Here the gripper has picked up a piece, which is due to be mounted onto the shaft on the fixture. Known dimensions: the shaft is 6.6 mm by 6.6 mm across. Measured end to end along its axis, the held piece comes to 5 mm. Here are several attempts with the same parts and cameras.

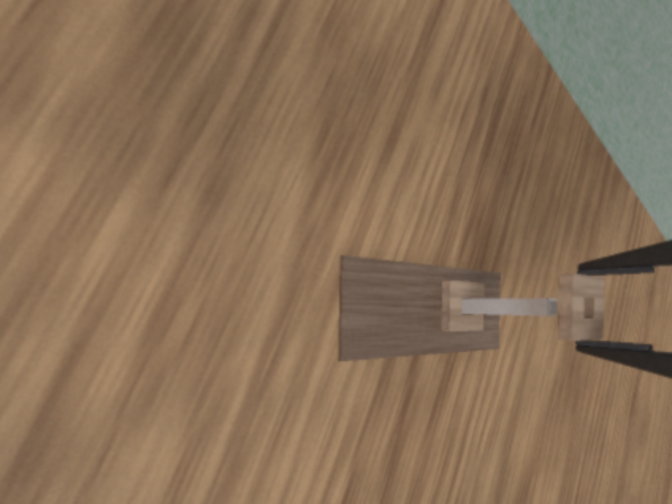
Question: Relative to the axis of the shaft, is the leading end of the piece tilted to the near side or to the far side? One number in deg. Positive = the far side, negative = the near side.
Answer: 0.0
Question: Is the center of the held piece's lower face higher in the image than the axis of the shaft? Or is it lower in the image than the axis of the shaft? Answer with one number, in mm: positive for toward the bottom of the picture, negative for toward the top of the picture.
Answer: 0
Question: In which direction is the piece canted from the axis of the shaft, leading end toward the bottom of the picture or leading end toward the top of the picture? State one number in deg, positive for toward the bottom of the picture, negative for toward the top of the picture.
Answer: 0.0
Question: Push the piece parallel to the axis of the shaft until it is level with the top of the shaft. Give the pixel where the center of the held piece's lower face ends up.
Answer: (553, 307)
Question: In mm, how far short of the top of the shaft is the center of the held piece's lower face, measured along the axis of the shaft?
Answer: 8 mm

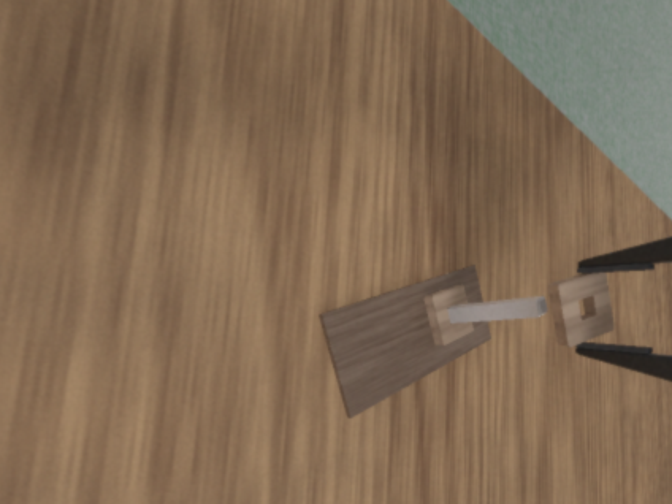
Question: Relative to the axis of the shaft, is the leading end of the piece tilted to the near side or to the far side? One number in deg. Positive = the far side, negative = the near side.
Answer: 21.2
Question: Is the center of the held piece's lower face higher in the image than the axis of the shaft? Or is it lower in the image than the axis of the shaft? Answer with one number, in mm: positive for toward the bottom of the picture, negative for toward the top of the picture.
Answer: 1
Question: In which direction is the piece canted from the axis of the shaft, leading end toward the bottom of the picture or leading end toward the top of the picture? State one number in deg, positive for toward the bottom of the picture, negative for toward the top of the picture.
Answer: -5.9
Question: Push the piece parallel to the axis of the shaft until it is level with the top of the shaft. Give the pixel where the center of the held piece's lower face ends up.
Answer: (548, 309)
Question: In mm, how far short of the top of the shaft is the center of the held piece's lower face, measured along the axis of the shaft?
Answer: 11 mm

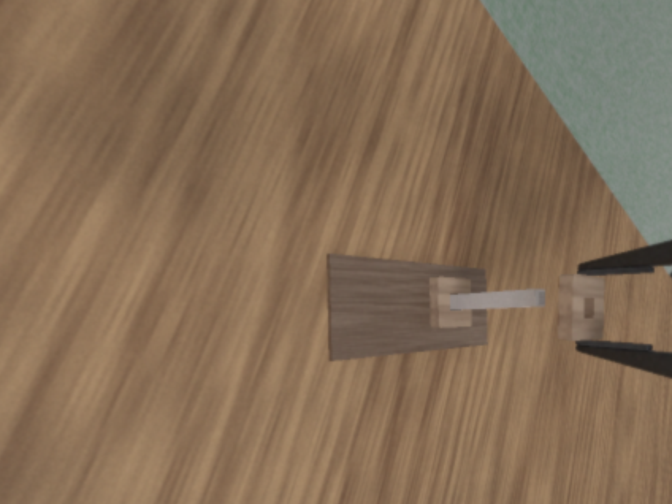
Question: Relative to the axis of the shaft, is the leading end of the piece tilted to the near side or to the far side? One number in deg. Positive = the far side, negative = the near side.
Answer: 2.7
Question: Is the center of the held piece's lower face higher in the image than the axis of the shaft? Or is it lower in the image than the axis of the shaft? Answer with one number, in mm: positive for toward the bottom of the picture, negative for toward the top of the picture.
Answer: 4
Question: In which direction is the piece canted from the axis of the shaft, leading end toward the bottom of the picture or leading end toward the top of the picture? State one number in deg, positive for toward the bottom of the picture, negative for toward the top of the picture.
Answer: -2.3
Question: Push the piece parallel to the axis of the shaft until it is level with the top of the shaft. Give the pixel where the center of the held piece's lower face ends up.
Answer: (544, 308)
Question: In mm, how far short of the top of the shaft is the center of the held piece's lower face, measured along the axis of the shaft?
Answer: 12 mm

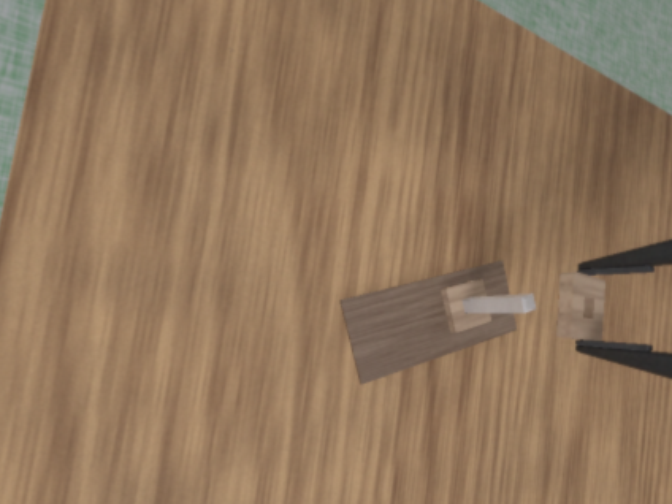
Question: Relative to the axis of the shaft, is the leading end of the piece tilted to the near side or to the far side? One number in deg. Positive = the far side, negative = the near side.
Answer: -13.9
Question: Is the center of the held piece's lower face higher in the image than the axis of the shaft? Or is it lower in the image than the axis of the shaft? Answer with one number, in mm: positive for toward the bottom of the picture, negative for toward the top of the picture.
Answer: 2
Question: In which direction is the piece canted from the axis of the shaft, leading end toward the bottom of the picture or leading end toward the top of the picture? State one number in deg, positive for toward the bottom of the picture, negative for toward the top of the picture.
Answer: -1.8
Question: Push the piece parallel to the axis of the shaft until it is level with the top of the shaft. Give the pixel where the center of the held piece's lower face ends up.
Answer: (533, 308)
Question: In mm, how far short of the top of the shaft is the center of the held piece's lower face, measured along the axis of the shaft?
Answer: 21 mm

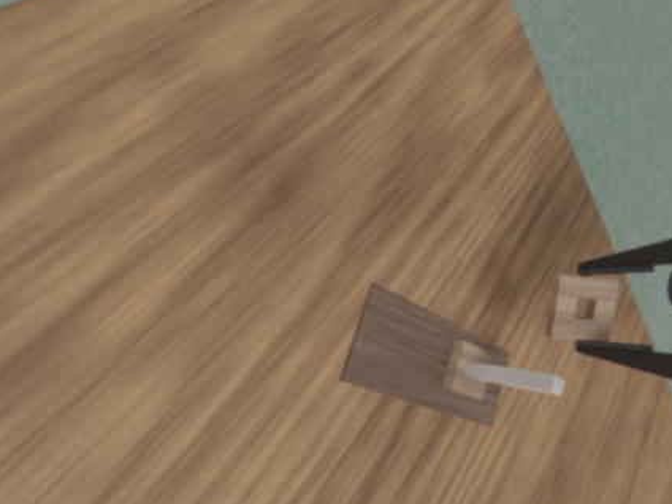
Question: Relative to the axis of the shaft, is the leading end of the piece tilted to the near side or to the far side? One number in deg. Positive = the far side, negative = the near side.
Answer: 29.9
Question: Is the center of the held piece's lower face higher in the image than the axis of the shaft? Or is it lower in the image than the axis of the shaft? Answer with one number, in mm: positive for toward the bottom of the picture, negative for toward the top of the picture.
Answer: -30
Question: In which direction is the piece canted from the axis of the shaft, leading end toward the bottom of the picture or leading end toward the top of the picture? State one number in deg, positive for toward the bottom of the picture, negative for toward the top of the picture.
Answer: -12.5
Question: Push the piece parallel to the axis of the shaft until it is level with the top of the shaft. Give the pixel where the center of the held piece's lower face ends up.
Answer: (558, 306)
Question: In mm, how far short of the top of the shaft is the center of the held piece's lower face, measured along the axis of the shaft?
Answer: 7 mm

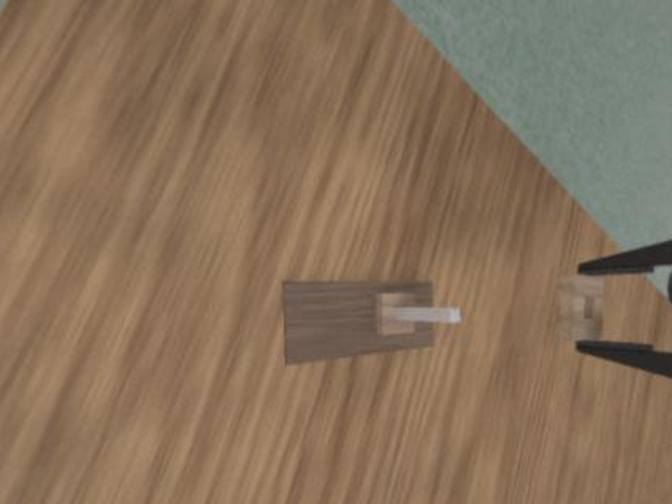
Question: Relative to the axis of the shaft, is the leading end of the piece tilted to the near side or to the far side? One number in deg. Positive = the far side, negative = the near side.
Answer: -1.7
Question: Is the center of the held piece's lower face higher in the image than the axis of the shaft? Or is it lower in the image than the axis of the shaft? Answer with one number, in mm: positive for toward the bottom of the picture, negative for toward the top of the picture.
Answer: -4
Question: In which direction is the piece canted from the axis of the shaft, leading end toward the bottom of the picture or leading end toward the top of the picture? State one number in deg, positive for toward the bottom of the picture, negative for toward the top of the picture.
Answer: 0.0
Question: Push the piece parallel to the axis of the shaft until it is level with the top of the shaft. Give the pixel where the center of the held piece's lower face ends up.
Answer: (456, 306)
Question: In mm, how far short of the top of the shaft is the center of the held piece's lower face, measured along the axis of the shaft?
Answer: 59 mm
